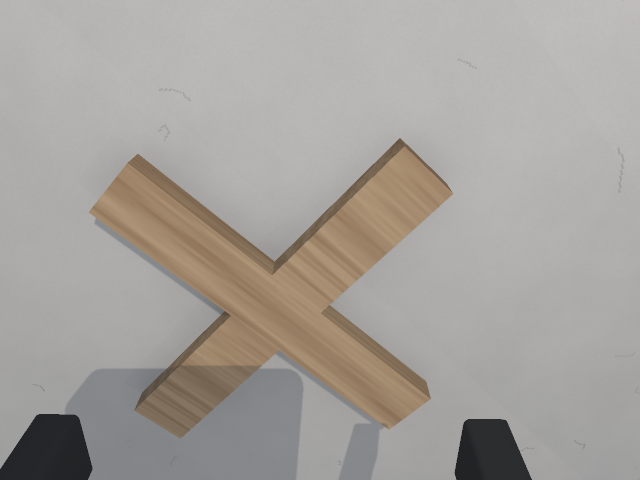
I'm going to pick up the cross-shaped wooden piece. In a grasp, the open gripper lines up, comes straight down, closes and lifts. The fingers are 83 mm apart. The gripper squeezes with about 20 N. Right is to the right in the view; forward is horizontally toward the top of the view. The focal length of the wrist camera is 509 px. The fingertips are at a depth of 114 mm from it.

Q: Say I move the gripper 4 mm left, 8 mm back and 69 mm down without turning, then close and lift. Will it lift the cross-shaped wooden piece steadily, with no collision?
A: No.

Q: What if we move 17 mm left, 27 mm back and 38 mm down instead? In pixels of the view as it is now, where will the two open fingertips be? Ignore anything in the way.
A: (101, 409) and (366, 412)

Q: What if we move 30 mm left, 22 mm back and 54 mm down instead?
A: (79, 363) and (324, 365)

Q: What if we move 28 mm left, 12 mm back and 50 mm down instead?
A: (72, 345) and (330, 348)

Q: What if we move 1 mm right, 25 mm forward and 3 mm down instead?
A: (76, 342) and (476, 347)

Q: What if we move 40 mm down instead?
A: (143, 334) and (425, 337)
